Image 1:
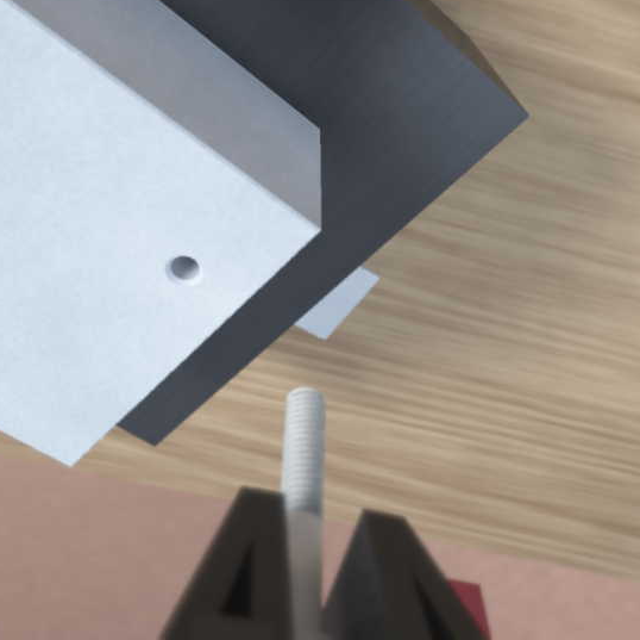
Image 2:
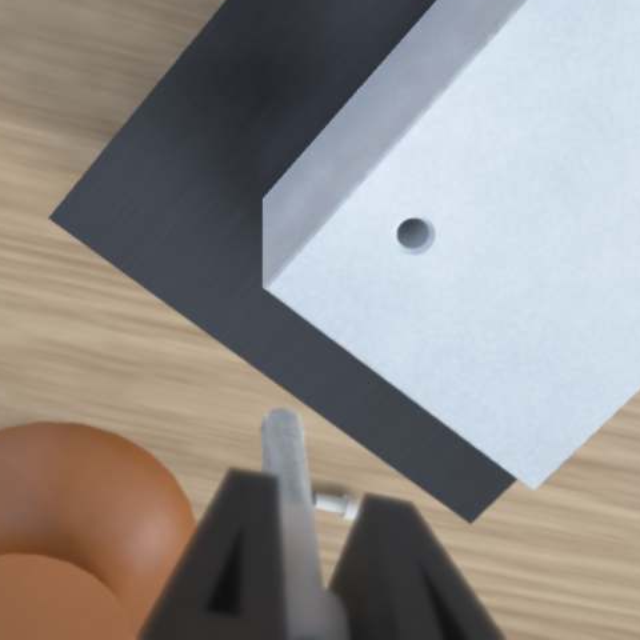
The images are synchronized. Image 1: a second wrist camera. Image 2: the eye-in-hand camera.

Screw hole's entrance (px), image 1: [184, 271]
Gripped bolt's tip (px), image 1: [306, 399]
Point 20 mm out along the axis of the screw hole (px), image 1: [153, 372]
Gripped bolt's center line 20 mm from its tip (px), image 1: [296, 624]
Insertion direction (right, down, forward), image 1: [0.03, -0.47, 0.88]
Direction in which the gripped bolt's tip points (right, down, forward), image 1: [0.05, -0.54, 0.84]
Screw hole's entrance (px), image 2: [413, 235]
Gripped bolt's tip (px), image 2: [281, 425]
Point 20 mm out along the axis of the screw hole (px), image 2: [453, 310]
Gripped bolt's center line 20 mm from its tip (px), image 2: [296, 606]
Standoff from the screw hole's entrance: 29.2 mm
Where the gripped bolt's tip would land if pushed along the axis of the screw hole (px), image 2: [275, 282]
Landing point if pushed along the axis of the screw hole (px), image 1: [309, 236]
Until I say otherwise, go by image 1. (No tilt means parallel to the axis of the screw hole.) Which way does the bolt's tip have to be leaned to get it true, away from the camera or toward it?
Away
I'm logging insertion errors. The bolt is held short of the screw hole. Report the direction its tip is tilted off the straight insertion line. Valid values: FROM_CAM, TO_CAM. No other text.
TO_CAM
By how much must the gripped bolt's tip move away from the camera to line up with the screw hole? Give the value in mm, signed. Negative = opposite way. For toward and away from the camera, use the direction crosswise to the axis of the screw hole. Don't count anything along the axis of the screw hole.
9.6
